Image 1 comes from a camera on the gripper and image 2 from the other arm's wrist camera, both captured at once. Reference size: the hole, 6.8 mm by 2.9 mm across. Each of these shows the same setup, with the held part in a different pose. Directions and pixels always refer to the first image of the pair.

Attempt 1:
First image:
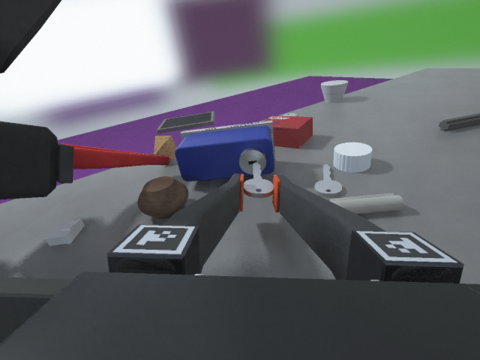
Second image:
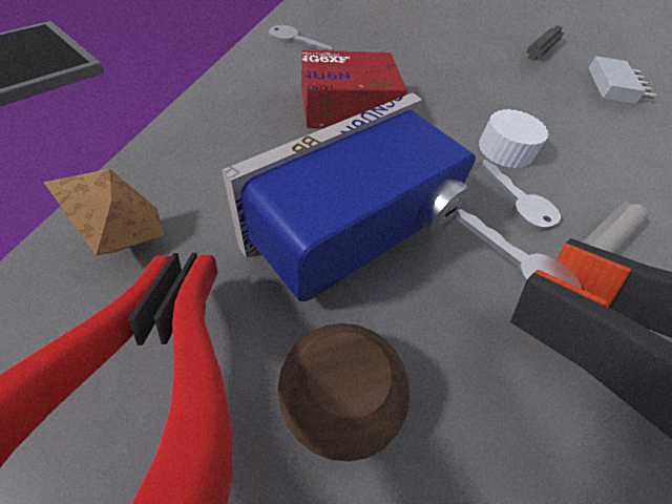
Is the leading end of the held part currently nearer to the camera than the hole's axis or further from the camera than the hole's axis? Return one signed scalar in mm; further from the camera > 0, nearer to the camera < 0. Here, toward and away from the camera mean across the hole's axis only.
0
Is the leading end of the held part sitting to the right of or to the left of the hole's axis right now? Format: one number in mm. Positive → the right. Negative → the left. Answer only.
3
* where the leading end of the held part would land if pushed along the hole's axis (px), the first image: [256, 162]

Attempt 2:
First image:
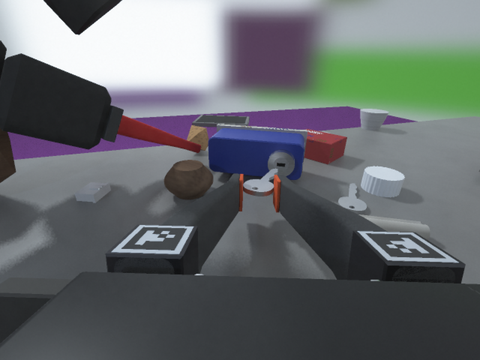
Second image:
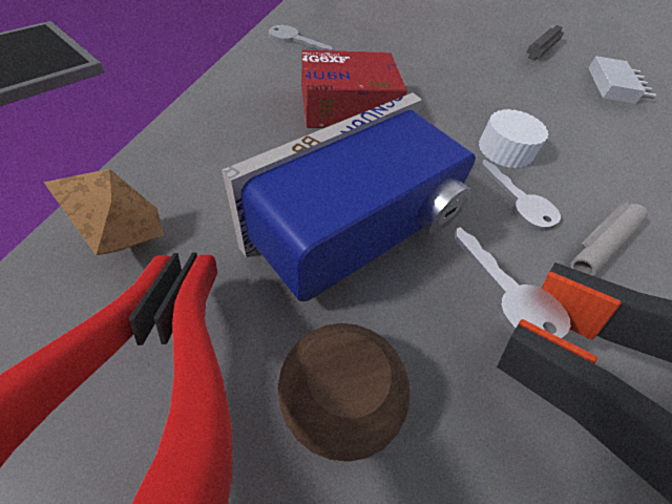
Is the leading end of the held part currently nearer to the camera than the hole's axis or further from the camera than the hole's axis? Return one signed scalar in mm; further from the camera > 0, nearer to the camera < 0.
2
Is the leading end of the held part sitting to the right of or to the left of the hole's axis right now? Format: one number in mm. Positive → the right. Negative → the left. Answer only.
-2
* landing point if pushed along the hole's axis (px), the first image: [277, 166]
